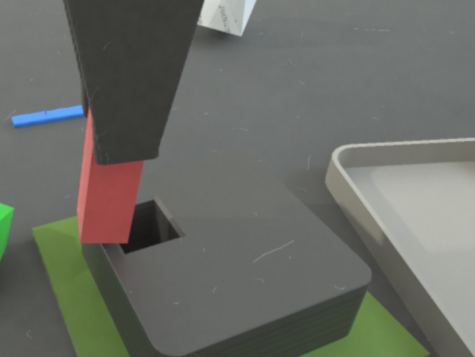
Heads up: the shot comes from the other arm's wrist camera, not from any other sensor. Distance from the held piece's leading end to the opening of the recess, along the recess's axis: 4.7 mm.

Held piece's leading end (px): (101, 226)
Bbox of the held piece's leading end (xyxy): [77, 210, 127, 243]
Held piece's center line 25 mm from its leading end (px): (109, 175)
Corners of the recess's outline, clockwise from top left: (102, 211), (154, 196), (180, 234), (124, 251)
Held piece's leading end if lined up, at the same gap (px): (140, 213)
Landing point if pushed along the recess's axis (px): (101, 235)
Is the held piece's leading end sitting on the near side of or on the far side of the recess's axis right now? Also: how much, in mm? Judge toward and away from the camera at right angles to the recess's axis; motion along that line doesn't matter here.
Near side, 7.3 mm
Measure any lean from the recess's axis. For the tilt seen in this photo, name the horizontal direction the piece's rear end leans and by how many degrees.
Right, 7°
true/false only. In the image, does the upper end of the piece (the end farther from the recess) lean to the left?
false
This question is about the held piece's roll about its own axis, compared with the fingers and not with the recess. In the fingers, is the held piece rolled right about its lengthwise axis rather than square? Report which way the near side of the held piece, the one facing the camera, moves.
No
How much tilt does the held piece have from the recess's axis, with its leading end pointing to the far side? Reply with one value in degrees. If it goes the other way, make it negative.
0
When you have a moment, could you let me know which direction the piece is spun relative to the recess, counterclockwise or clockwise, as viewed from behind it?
Clockwise
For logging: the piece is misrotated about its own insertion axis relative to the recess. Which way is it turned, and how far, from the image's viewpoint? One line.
clockwise 15 degrees
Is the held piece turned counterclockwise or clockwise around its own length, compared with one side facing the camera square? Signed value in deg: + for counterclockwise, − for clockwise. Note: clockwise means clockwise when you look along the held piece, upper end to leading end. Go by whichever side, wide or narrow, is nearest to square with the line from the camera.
12
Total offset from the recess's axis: 16.8 mm
